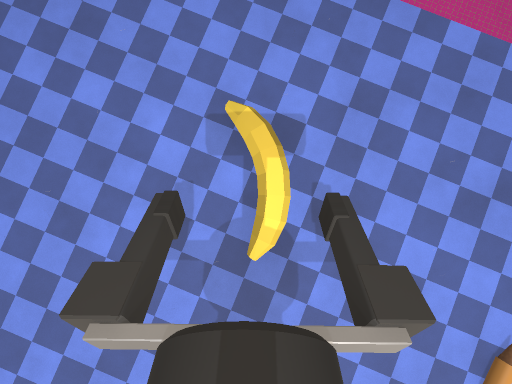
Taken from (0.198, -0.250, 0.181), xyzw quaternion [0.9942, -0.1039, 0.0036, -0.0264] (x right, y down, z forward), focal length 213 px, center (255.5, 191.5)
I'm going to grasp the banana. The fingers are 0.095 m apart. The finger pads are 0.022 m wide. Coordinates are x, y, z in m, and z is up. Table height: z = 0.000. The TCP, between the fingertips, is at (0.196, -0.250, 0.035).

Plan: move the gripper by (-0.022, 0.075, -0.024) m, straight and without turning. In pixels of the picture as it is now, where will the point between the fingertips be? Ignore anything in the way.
(206, 119)

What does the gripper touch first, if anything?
The banana
